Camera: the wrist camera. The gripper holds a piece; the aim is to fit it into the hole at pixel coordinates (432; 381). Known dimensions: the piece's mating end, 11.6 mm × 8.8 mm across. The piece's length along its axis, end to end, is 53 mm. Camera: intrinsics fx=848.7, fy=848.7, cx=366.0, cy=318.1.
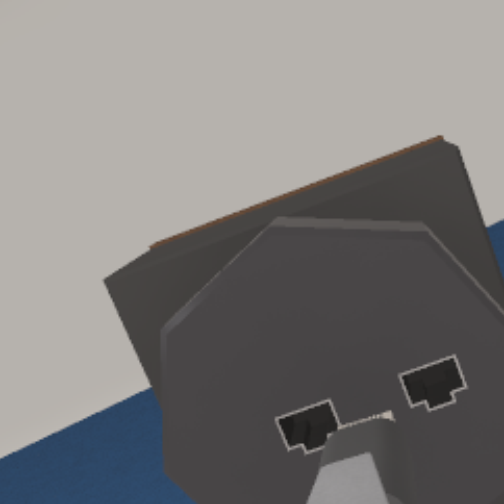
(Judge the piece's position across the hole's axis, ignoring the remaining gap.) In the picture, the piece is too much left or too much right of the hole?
Too much left

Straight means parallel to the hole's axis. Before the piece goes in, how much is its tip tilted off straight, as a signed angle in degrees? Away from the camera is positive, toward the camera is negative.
+4°

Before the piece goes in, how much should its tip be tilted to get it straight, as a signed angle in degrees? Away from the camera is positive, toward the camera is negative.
-4°

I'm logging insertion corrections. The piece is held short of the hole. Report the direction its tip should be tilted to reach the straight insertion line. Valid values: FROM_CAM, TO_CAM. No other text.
TO_CAM

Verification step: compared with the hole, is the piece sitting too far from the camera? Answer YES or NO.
YES
